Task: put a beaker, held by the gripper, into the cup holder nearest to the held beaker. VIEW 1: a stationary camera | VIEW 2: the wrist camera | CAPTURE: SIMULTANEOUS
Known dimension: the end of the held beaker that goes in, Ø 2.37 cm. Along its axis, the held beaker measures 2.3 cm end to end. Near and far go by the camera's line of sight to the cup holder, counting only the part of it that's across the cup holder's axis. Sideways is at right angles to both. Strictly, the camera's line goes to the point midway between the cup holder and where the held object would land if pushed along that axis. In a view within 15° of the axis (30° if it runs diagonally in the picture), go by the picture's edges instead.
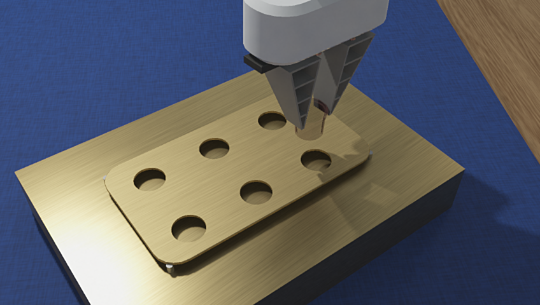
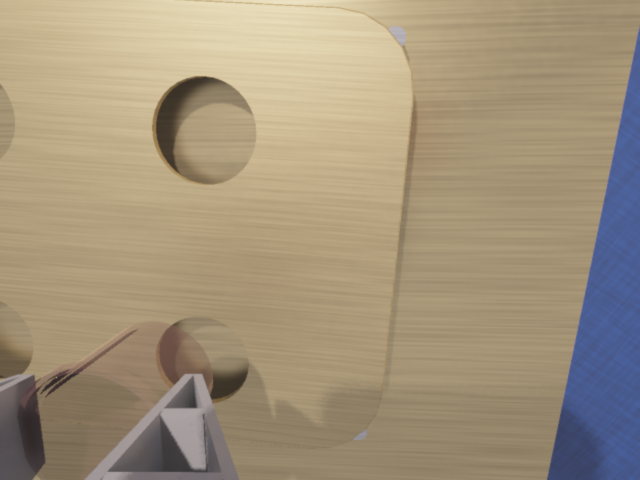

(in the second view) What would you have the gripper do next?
Tilt the beaker's back end 4° nearer to the camera, pivoting on its leading end. Move the beaker 6.5 mm to the right and 8.9 mm further from the camera. Then slide it straight in.

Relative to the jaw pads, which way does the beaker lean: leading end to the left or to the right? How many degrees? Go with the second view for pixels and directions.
Right, 7°
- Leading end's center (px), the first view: [309, 129]
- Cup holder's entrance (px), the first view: [316, 159]
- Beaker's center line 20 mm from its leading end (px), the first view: [310, 112]
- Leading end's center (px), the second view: [160, 371]
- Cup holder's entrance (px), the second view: [202, 361]
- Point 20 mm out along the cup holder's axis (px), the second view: [174, 402]
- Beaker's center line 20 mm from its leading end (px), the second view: [105, 433]
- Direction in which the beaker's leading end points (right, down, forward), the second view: [0.14, -0.26, 0.96]
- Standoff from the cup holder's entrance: 26.0 mm
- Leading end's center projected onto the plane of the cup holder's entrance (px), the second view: [200, 323]
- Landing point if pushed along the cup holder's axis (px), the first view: [307, 152]

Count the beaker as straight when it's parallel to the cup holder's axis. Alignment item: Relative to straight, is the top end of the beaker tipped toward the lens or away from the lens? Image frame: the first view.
The top end is tipped 4° toward the lens.

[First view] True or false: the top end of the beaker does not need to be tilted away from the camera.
False

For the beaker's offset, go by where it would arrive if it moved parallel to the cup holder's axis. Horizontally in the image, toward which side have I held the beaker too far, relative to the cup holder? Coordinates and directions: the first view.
The left.

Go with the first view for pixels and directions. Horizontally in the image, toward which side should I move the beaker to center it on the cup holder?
The right.
